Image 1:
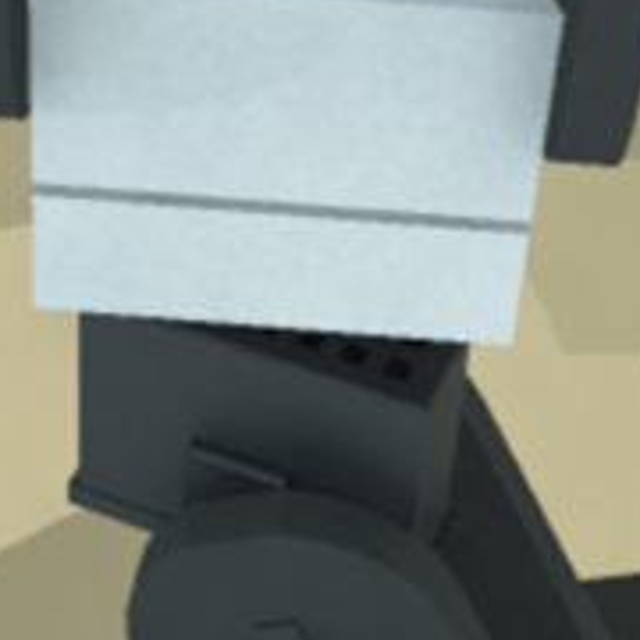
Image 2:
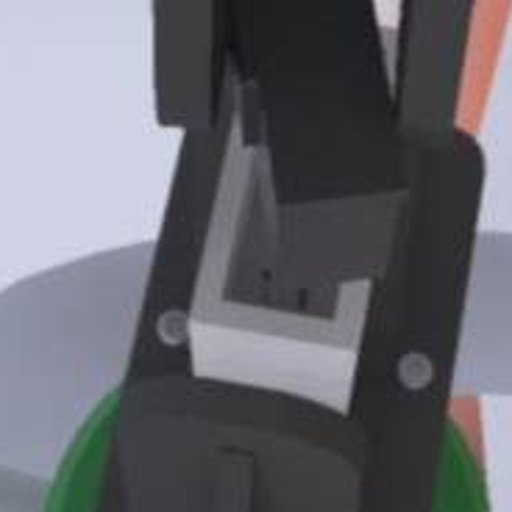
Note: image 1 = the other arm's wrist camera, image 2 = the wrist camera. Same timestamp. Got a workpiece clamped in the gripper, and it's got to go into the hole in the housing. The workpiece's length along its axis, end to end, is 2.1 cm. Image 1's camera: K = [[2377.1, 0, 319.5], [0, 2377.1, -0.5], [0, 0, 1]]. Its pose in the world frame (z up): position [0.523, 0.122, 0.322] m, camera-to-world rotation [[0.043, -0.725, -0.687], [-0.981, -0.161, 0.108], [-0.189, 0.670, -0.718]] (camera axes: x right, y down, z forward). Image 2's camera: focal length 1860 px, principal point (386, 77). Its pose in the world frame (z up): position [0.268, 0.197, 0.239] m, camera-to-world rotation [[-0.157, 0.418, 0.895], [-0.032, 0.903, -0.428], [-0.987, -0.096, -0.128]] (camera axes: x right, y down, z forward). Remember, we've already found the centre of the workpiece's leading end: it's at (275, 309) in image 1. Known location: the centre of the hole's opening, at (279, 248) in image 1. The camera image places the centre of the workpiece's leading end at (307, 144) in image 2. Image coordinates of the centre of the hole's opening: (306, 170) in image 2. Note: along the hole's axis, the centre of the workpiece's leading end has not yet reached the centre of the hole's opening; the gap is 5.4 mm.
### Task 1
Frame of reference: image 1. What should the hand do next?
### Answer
Twist the workpiece 19.1 deg clockwise, as seen from its tail end. Then slide it straight in.
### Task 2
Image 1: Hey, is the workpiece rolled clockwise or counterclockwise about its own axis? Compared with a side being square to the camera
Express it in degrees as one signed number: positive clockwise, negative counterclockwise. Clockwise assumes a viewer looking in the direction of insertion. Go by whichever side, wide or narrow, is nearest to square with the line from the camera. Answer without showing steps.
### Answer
-19.9
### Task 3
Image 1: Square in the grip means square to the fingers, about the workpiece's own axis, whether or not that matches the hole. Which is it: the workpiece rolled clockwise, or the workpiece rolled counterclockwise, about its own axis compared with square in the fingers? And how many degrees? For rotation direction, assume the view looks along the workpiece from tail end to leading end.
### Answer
Counterclockwise, 12.9 deg
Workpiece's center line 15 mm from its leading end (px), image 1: (264, 464)
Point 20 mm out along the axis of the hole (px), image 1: (265, 460)
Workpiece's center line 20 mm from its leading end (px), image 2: (314, 33)
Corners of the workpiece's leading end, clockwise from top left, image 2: (235, 18), (337, 6), (384, 278), (275, 293)
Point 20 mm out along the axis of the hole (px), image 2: (312, 66)
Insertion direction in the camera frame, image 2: [-0.06, 0.43, 0.90]
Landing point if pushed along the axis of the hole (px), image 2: (306, 170)
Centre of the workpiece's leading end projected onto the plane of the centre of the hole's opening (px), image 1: (280, 248)
